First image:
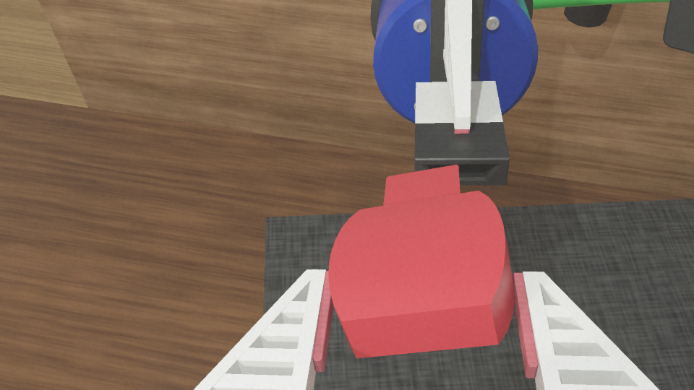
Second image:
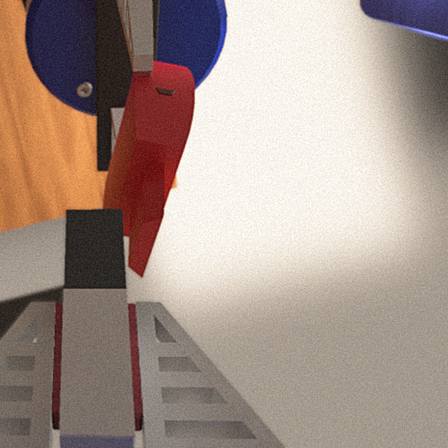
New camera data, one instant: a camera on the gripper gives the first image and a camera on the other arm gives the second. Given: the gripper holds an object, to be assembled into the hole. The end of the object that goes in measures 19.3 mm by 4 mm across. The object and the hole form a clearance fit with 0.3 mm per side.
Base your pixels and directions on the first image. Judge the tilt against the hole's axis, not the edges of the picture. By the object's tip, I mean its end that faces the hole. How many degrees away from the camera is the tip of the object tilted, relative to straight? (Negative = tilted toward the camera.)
4.3°
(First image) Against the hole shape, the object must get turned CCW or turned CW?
CW
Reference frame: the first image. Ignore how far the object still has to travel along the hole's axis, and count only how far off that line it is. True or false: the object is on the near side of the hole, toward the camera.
True
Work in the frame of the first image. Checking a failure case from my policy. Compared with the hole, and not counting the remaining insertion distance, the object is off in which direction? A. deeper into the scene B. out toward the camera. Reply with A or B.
B
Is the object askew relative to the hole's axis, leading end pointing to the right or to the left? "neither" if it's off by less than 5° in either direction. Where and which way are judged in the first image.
neither
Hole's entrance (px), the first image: [461, 172]
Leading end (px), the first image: [423, 176]
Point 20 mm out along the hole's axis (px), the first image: [464, 216]
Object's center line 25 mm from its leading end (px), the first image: [422, 234]
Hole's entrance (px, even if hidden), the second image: [94, 262]
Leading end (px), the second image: [143, 247]
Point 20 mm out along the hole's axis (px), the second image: [93, 195]
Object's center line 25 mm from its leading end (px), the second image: [145, 177]
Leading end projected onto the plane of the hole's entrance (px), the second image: [148, 302]
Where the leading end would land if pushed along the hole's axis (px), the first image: [423, 143]
